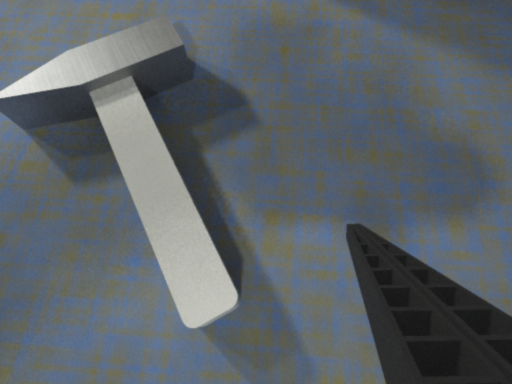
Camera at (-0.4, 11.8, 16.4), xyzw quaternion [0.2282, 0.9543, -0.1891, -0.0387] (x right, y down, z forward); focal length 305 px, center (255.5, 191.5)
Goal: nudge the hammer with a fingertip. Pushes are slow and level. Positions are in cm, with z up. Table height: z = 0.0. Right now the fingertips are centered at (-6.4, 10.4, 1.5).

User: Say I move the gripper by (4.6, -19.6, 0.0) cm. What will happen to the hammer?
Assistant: It slides, and turns counterclockwise by about 50° (seen from above).

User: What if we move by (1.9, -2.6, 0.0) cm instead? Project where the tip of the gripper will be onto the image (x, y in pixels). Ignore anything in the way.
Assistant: (294, 203)

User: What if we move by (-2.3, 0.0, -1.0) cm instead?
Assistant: (384, 217)

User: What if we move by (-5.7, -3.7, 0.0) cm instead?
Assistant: (400, 130)

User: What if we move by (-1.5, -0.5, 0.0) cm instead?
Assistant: (371, 208)
